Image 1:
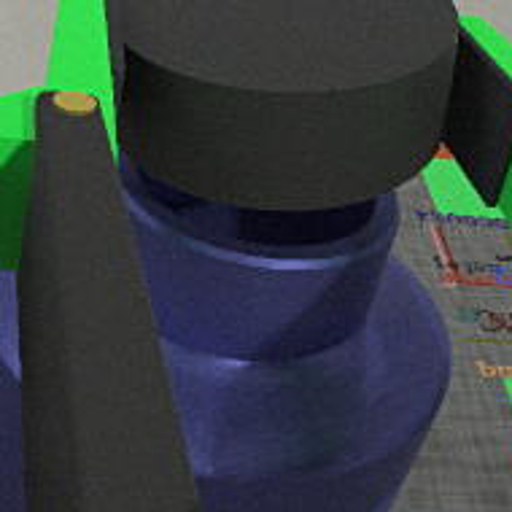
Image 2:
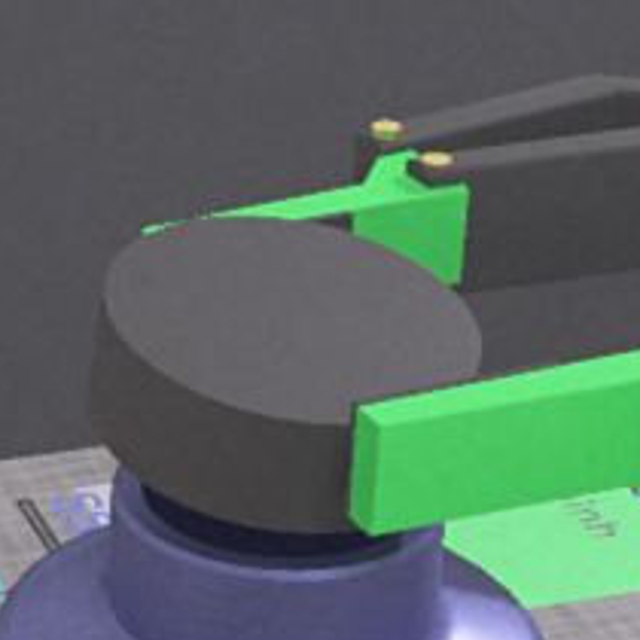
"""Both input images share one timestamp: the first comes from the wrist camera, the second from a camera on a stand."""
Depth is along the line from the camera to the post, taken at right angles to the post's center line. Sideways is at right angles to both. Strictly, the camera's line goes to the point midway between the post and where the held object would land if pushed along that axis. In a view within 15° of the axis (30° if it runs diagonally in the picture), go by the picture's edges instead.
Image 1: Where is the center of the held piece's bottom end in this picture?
[276, 112]
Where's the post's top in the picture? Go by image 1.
[257, 176]
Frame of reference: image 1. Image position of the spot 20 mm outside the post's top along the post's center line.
[283, 63]
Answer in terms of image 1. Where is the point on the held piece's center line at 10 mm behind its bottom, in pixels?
[280, 56]
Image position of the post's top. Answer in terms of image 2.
[277, 488]
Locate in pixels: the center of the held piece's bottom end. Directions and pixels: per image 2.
[268, 421]
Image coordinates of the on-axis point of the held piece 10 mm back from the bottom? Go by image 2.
[281, 364]
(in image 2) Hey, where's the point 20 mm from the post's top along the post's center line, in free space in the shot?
[285, 366]
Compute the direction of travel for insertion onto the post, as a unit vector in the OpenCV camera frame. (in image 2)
[0.02, 0.89, 0.45]
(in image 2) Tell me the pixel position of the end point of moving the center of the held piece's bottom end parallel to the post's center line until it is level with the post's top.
[264, 487]
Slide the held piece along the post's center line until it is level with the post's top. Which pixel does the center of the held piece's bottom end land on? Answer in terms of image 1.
[262, 172]
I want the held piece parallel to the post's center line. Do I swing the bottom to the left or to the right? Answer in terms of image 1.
Left
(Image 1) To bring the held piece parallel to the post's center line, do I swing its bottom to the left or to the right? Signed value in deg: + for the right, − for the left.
-8
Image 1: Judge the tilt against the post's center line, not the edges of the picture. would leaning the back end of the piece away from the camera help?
yes
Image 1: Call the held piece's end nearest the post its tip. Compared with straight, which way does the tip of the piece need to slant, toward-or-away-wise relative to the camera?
Toward the camera
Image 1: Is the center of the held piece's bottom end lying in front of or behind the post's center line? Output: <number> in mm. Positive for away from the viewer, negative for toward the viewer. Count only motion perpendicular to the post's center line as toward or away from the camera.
2
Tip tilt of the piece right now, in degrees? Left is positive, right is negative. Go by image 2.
+7°
